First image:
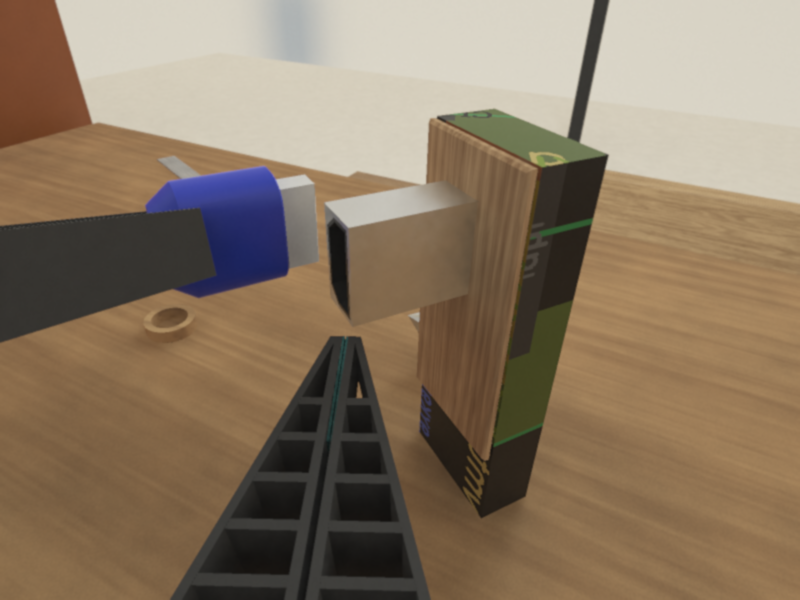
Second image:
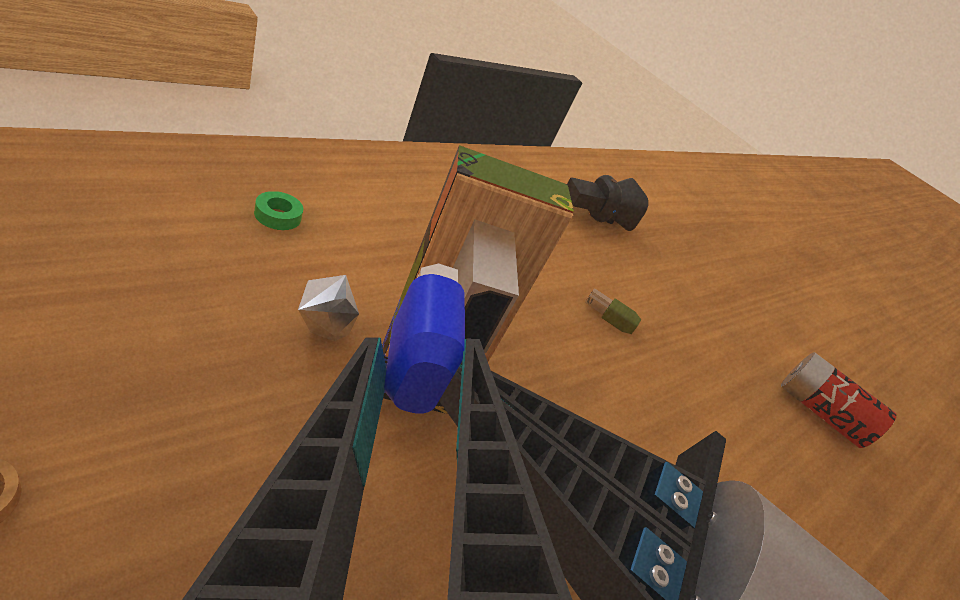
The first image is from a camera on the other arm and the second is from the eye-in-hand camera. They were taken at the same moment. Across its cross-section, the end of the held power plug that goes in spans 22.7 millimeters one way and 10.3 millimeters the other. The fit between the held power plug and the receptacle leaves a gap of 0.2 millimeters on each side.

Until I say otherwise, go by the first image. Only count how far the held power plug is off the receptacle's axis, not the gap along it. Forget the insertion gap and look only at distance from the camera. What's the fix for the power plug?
Move it toward the camera.
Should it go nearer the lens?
Yes
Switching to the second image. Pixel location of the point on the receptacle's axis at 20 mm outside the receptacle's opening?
(479, 365)
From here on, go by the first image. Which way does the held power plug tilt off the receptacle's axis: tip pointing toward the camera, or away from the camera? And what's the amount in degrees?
2° away
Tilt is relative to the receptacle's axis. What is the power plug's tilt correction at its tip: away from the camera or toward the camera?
The tip needs 2° toward the camera.
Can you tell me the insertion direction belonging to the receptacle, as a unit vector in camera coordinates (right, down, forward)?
[0.89, -0.24, 0.39]
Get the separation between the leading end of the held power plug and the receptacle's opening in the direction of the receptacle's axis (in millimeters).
0.3
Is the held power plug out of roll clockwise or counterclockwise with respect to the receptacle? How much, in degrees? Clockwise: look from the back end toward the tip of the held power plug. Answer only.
2° clockwise
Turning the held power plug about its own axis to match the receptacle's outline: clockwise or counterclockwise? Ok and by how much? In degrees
2° counterclockwise
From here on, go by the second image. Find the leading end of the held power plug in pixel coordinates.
(428, 291)
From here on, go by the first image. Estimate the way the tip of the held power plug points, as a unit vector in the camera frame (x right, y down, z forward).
[0.87, -0.26, 0.42]
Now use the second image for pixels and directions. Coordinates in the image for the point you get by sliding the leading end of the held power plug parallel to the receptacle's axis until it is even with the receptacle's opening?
(428, 290)
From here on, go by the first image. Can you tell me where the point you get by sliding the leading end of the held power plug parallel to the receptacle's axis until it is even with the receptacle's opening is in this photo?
(311, 215)
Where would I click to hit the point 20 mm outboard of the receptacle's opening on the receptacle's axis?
(258, 284)
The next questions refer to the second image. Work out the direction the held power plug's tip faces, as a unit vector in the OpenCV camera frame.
[-0.02, -0.66, 0.75]
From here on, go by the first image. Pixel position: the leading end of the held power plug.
(309, 216)
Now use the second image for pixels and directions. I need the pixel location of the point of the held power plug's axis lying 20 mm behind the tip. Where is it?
(425, 337)
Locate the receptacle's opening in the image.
(479, 319)
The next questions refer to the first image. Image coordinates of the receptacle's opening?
(338, 265)
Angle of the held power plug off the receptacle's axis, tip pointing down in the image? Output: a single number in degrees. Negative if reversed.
-1
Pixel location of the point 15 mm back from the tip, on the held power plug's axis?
(254, 227)
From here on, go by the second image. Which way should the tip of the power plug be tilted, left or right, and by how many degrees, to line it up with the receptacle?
Right, 2 degrees
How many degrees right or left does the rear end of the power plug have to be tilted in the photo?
2° left.
